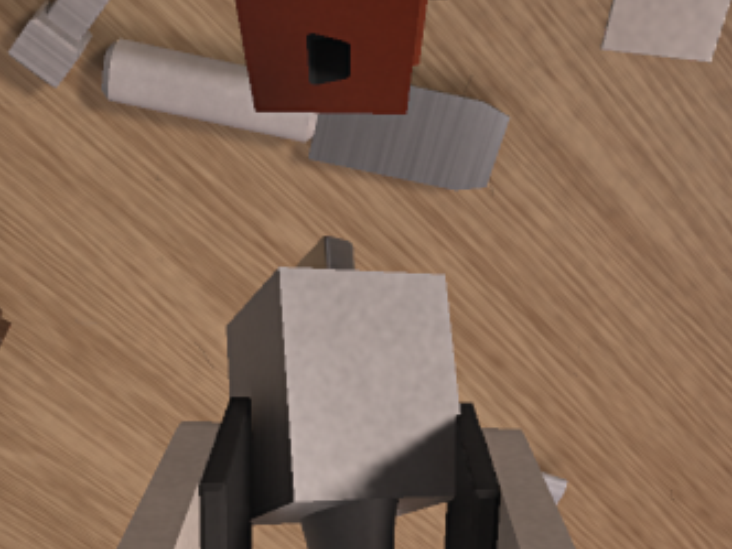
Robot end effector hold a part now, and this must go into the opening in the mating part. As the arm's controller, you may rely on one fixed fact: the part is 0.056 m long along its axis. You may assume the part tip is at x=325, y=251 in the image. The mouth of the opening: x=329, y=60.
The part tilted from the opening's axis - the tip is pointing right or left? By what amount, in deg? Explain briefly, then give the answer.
Tip at x=325, y=251
30 mm back along its center line: x=348, y=541
If it were straight, that would be at x=317, y=542
The difference has a component of 31.3 px right
At about 10.26 px/mm, that's 31.3 / 10.26 = 3.1 mm
Its rear end leans asin(3.1 / 30) = 6° that way, so its tip points left
Answer: left, 6°
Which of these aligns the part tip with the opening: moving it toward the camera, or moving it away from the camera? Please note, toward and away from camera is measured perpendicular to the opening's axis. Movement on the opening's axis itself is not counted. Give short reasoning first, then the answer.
Tip at x=325, y=251, opening at x=329, y=60
Gap along the axis ≈ 18.7 mm
Pushed straight in, it lands at x=330, y=90
Its miss has a component of 30.3 px away from the camera
Scale that way ≈ 4.71 px/mm
Offset = 30.3 / 4.71 = 6.4 mm
Answer: toward
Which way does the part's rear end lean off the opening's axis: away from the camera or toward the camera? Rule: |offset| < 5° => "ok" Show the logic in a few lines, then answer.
If it were straight, the part would be seen about 70° from end-on
It's seen about 70° from end-on
Its rear end leans 70 - 70 = 0°
Answer: ok
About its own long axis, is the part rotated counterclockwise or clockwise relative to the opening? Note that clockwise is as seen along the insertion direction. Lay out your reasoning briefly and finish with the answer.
Across its tip, its midline runs from x=309, y=250 to x=341, y=252
Matched to the opening, that would run from x=308, y=253 to x=343, y=250
So it's rolled about 21° clockwise
Answer: clockwise
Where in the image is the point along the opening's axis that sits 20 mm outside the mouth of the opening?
x=323, y=241
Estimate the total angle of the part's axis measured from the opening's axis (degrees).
6°
